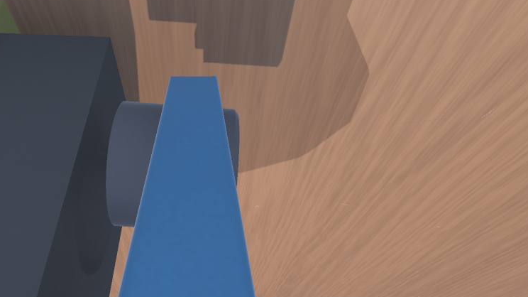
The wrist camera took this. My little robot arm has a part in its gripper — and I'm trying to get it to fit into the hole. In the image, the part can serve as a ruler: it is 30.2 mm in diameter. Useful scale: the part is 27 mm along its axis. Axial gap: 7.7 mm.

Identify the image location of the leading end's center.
(121, 163)

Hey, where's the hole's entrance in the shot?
(98, 212)

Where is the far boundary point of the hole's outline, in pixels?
(113, 210)

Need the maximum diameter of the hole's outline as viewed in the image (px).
122 px

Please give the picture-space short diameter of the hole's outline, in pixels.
36 px

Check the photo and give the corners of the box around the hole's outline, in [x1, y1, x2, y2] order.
[76, 153, 114, 275]

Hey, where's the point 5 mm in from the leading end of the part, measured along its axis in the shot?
(142, 164)

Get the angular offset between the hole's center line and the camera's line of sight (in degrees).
74 degrees

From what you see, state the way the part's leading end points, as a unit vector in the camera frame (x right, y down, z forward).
[-1.00, -0.07, 0.01]

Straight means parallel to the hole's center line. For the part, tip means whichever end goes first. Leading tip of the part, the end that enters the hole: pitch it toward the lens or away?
Away

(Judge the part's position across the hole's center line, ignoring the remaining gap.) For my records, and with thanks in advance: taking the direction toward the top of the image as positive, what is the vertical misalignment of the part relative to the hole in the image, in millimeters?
+13 mm

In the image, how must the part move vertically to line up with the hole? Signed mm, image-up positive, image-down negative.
-13 mm

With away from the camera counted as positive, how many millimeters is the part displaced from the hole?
-9 mm

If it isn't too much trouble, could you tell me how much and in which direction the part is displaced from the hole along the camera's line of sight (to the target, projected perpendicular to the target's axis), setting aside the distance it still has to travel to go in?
9 mm toward the camera
